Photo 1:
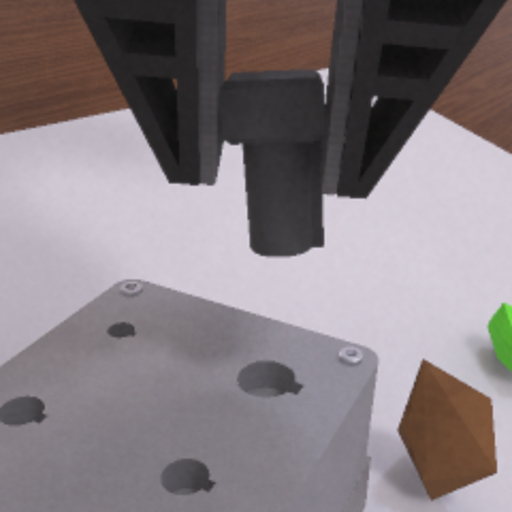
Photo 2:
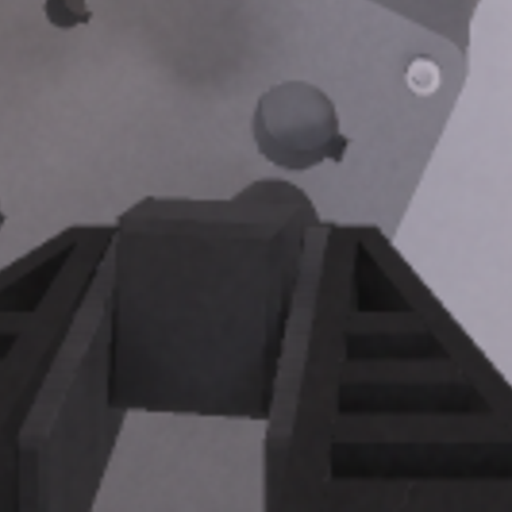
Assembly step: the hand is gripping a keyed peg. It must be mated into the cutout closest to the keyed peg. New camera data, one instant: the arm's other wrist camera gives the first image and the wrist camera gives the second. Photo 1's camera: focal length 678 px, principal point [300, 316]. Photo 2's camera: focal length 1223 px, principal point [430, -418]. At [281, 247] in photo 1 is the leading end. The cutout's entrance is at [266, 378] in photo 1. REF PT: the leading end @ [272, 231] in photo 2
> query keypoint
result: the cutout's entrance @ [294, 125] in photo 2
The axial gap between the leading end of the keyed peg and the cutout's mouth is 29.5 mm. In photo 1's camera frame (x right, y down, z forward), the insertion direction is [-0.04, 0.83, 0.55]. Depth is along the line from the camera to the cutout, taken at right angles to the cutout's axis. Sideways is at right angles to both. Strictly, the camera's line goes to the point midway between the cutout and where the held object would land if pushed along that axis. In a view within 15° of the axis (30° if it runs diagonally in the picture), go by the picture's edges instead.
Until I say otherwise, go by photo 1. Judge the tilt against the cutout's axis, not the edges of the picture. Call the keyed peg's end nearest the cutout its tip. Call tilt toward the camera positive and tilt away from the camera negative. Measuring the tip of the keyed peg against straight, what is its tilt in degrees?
+9°
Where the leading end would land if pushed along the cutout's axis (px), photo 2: [311, 134]
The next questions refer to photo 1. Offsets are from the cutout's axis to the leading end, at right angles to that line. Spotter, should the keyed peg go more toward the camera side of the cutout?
No
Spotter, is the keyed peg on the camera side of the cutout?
Yes
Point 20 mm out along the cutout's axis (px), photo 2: [267, 185]
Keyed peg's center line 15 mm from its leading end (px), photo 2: [233, 274]
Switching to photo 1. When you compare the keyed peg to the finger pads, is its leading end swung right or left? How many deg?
Right, 7 deg
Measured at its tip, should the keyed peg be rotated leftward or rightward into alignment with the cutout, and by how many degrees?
Leftward, 5°
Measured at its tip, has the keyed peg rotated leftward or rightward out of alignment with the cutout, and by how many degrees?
Rightward, 5°
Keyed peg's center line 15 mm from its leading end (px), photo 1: [277, 159]
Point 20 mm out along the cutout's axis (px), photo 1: [267, 291]
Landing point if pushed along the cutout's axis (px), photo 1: [277, 381]
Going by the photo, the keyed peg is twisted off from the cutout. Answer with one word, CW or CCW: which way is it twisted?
CCW
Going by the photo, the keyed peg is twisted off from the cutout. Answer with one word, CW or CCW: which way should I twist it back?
CW
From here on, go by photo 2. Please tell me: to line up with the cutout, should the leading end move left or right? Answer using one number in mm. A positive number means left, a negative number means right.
2.6
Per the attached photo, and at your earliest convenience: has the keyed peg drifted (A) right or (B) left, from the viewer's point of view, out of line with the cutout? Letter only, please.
A
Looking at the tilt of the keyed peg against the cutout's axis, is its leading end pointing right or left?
Right
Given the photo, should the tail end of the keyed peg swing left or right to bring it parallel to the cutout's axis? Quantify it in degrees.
Right, 8 deg
